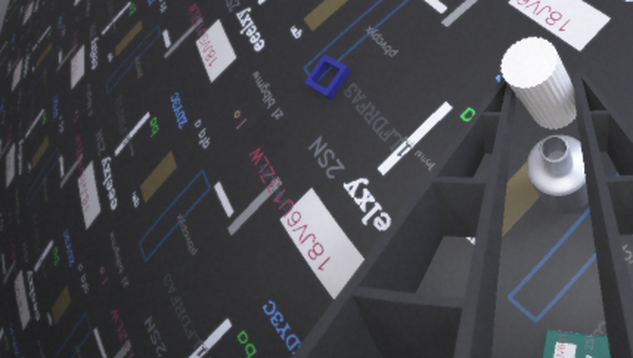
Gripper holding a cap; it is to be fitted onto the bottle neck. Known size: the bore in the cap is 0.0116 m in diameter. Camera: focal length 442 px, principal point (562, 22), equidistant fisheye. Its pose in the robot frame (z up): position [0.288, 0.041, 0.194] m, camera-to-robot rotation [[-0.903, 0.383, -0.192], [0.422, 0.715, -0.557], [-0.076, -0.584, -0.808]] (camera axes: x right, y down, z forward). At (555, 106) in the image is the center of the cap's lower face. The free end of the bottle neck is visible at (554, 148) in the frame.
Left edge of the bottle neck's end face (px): (539, 151)
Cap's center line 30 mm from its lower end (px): (528, 62)
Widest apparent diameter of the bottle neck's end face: 30 px
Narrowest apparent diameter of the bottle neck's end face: 27 px
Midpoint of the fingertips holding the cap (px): (544, 86)
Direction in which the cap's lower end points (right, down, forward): [0.24, 0.58, 0.78]
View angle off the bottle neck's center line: 20 degrees
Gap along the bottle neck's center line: 4.1 mm
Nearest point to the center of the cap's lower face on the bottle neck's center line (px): (553, 144)
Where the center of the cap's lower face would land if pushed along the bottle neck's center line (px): (556, 111)
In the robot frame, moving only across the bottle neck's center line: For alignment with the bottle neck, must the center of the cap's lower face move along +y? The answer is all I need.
Yes
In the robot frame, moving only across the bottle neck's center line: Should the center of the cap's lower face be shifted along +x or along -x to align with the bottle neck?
+x
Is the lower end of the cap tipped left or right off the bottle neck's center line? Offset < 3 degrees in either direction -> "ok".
Right
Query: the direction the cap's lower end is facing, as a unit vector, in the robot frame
[-0.15, 0.09, -0.99]
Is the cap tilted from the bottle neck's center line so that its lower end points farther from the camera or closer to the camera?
Closer
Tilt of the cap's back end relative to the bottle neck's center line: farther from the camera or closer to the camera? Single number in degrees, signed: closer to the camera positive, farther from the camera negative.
-3
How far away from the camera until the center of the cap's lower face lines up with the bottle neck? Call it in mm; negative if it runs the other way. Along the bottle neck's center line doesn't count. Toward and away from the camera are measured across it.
-13.1
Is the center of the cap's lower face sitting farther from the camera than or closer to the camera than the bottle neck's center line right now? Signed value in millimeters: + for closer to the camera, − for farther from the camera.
-13.1
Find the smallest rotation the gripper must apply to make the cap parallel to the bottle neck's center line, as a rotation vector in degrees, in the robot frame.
[-5, -8, 0]
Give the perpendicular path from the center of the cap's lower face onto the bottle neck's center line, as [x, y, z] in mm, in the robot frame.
[6.5, 12.0, 0.0]
